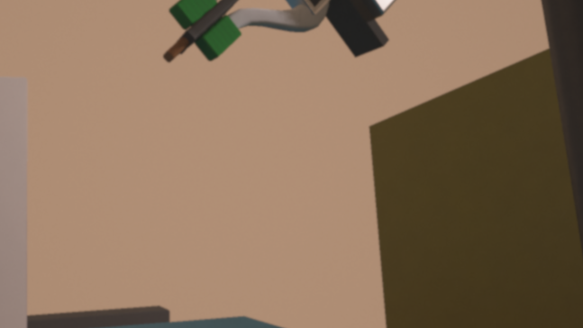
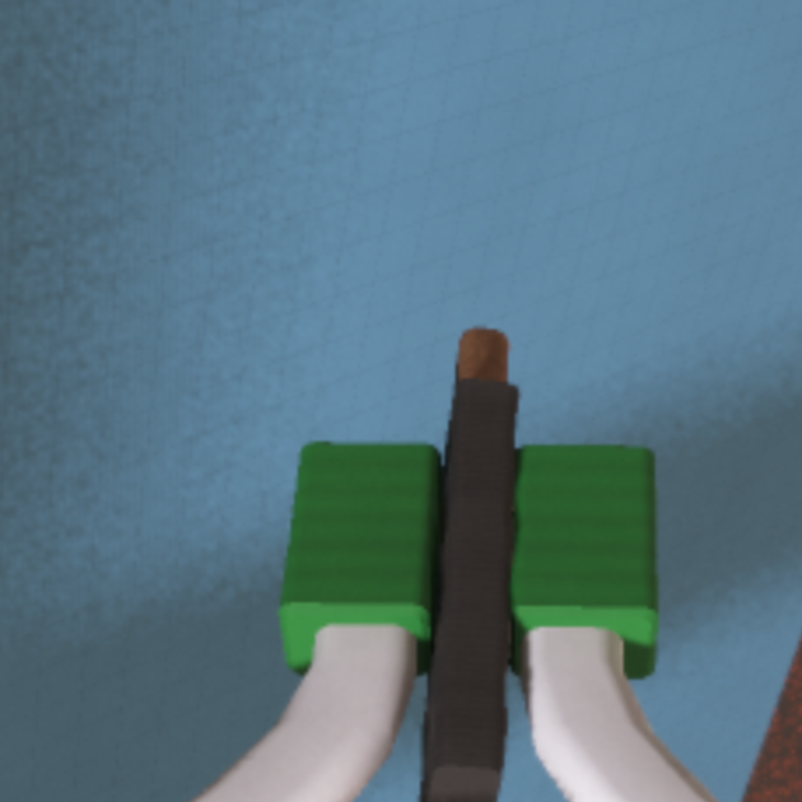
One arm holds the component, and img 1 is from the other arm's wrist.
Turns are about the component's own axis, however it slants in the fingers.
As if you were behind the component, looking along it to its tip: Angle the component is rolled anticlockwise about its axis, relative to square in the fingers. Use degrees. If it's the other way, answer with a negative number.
-8

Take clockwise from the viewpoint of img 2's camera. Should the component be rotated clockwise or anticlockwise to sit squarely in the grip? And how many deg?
8° anticlockwise
